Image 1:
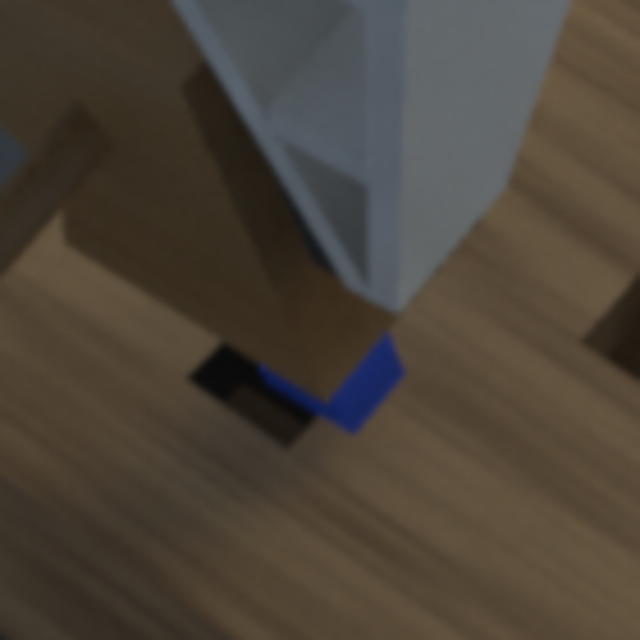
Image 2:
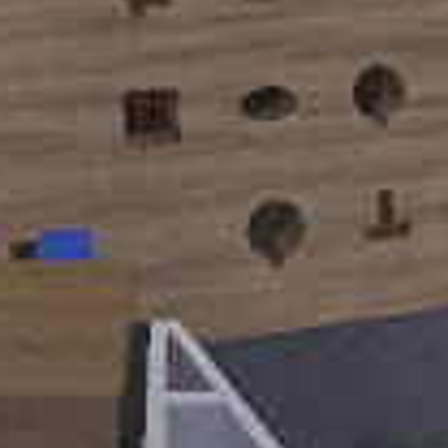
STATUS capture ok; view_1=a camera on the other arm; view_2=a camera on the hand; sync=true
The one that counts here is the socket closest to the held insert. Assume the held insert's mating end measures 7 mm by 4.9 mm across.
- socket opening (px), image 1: (266, 381)
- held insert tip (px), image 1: (337, 381)
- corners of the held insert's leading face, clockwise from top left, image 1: (320, 325), (407, 376), (355, 438), (269, 385)
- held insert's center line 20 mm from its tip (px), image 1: (249, 186)
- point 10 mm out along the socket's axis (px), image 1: (271, 286)
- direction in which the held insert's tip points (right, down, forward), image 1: [0.27, 0.38, 0.88]
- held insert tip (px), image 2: (67, 245)
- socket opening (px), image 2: (39, 261)
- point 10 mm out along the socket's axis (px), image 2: (47, 285)
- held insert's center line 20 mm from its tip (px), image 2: (51, 327)
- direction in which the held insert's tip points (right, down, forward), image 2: [0.00, -0.24, 0.97]
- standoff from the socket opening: 1 mm
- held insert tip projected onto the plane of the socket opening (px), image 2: (66, 242)
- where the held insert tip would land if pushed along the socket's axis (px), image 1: (336, 392)
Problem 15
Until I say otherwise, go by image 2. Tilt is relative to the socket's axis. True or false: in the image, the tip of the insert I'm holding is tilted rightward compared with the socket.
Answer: True
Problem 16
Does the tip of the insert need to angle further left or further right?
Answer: Further left
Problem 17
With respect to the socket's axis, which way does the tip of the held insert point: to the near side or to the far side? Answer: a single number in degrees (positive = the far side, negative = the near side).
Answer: -7
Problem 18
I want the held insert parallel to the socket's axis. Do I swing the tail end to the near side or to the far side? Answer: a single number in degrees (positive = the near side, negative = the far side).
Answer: 7
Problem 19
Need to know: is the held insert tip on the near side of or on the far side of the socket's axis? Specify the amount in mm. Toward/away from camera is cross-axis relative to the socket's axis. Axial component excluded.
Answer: 1 mm to the near side
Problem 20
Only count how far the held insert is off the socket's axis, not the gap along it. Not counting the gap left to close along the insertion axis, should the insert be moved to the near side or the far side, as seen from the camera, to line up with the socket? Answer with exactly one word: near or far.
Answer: far
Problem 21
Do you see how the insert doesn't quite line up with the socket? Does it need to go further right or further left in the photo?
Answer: It needs to go further left.
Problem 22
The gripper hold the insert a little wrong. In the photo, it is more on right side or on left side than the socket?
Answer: Right side
